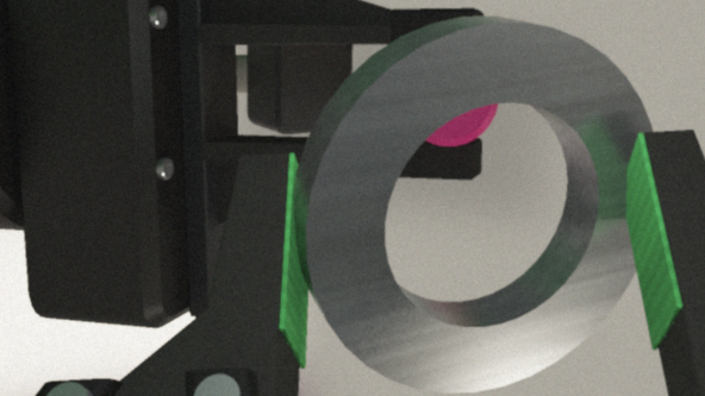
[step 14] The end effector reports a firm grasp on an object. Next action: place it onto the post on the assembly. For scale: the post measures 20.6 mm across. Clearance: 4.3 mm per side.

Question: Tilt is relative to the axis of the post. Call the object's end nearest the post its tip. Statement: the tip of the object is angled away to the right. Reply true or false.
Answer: false

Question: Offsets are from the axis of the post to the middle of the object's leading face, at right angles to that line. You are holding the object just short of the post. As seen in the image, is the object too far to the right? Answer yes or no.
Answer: No

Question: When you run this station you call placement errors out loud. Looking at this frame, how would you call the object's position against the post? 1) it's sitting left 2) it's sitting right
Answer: 1

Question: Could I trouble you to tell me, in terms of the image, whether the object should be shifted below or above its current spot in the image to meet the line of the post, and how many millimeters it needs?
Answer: Above, 10.9 mm

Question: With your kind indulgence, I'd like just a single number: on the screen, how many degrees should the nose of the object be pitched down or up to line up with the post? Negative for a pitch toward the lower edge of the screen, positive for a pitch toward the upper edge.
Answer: -8.9°

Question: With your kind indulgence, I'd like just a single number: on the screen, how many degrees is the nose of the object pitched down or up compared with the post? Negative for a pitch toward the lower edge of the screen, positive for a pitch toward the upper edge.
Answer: +8.9°

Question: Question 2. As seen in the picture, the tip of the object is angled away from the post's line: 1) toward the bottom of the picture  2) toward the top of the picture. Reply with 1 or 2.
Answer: 2
